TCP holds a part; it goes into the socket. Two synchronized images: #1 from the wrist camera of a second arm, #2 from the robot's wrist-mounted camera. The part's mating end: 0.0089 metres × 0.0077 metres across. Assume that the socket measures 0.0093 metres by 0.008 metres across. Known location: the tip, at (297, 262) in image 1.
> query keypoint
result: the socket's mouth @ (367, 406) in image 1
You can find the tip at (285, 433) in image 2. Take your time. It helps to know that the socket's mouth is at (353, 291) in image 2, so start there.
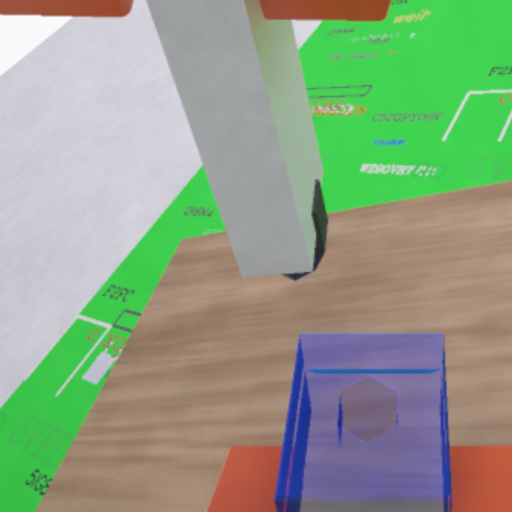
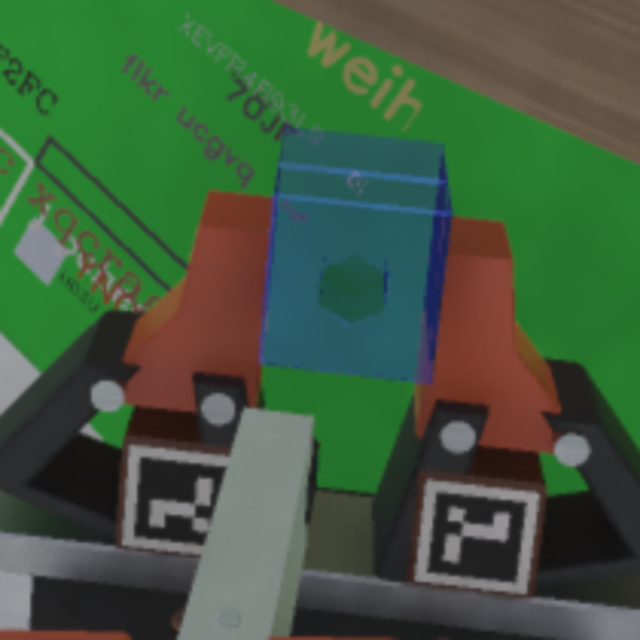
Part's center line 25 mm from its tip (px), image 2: (243, 614)
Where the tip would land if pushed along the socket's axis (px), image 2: (299, 287)
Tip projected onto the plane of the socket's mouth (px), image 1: (318, 408)
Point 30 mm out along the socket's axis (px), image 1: (358, 261)

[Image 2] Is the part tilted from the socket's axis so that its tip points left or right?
Right
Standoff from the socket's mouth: 30.1 mm
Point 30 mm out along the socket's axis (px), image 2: (351, 438)
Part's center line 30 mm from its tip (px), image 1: (235, 30)

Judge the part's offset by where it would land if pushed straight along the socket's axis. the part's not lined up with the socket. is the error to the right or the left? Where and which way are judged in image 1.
to the left

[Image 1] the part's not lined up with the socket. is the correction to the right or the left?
to the right
